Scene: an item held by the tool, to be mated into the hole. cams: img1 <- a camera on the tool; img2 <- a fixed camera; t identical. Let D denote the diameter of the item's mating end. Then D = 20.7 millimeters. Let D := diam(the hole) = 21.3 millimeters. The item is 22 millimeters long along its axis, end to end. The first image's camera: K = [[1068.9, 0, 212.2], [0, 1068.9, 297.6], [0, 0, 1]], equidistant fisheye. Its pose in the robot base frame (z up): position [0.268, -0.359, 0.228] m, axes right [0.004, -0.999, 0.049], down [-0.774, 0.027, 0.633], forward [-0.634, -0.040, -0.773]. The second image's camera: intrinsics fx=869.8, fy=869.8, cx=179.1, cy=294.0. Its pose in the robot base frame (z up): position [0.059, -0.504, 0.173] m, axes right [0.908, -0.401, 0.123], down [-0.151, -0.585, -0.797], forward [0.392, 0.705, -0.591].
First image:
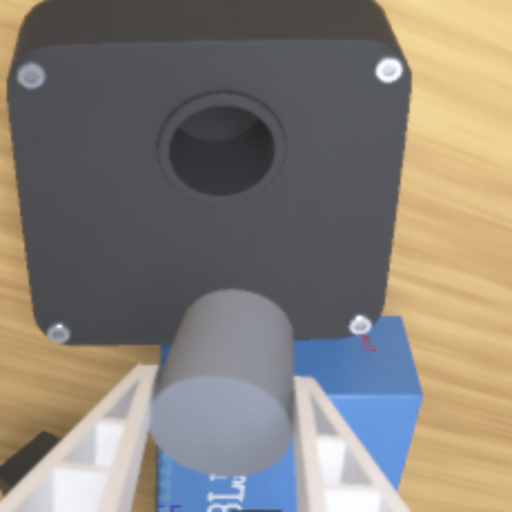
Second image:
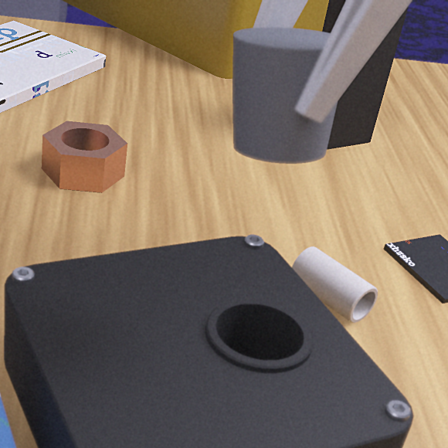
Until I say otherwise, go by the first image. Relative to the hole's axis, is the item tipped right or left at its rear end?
left
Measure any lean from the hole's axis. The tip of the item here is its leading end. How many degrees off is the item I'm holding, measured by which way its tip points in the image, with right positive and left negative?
11°
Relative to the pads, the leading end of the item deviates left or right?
right
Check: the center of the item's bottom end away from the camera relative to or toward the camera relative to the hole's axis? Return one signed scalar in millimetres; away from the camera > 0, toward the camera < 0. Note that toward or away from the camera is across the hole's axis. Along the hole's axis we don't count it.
5
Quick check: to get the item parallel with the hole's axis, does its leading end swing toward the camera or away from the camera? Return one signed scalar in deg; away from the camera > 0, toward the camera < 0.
-1
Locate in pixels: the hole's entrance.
[222, 151]
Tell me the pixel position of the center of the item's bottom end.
[237, 333]
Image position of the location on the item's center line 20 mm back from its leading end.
[221, 419]
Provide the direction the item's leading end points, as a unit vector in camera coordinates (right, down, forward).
[0.14, -0.63, 0.77]
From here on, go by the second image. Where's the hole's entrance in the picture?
[260, 330]
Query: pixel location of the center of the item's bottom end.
[279, 149]
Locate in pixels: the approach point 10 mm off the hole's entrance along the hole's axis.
[267, 297]
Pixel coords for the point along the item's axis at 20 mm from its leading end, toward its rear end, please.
[289, 48]
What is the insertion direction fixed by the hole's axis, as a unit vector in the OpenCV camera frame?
[-0.12, 0.80, 0.59]
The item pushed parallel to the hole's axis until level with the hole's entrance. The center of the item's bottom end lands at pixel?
[239, 334]
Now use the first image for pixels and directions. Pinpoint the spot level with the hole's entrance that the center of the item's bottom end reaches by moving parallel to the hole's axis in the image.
[221, 174]
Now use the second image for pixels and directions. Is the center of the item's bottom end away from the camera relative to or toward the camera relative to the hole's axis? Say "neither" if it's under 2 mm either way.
toward
